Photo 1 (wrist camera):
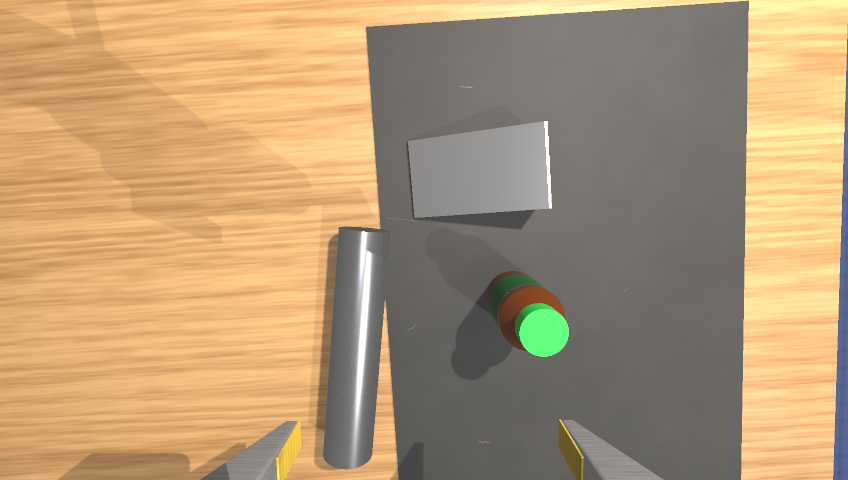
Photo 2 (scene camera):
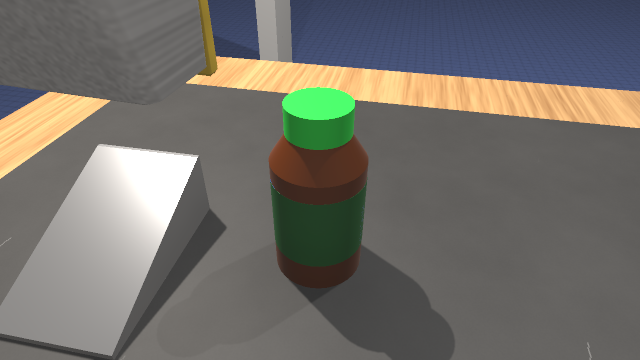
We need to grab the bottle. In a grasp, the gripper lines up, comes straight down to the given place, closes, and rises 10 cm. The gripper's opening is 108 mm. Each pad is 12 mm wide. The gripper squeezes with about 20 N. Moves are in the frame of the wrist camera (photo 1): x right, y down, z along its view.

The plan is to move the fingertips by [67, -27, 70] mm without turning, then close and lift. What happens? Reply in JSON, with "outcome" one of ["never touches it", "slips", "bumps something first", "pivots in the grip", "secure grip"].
{"outcome": "secure grip"}

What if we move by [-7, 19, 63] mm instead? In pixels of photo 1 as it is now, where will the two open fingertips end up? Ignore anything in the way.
[322, 412] and [508, 411]

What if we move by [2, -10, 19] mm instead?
[318, 392] and [549, 391]

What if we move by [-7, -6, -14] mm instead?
[270, 436] and [552, 435]
